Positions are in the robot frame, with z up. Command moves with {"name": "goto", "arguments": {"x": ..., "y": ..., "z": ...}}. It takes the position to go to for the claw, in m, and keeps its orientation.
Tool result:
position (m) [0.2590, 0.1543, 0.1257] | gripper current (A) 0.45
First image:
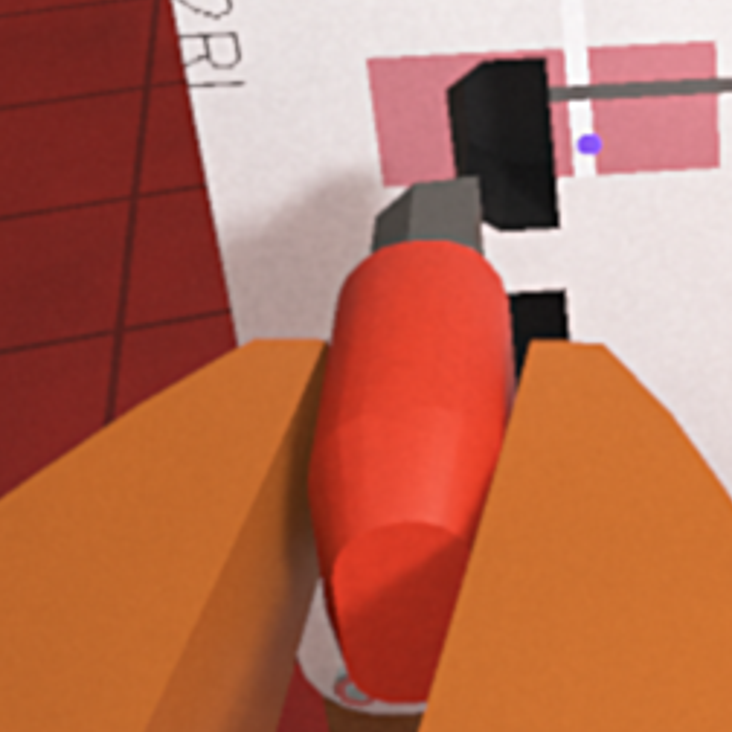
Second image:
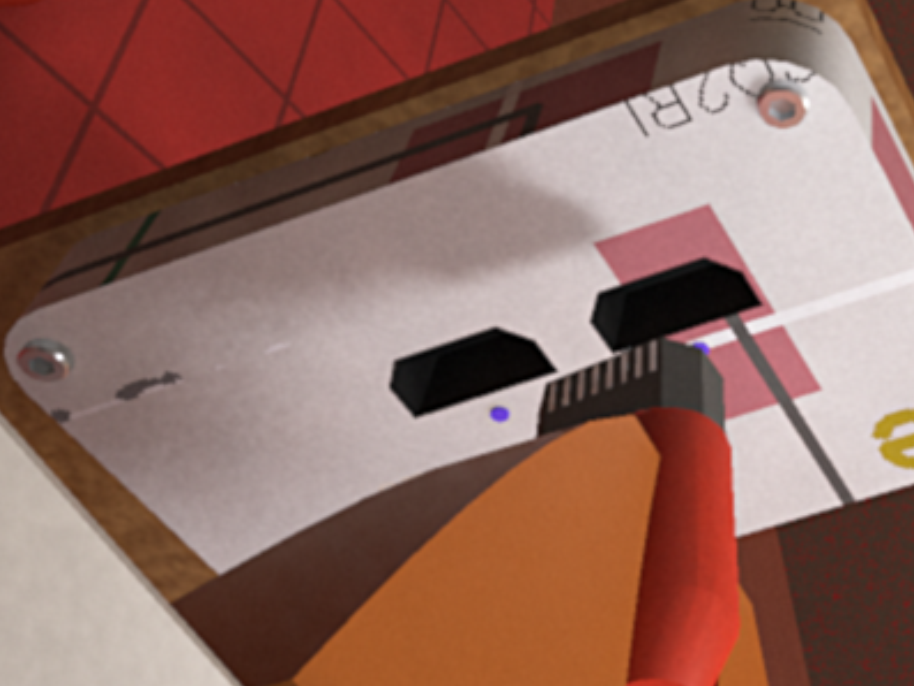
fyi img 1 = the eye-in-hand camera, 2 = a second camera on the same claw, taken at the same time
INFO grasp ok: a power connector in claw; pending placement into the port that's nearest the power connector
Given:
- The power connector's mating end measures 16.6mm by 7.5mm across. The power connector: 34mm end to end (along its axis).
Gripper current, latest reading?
0.45 A
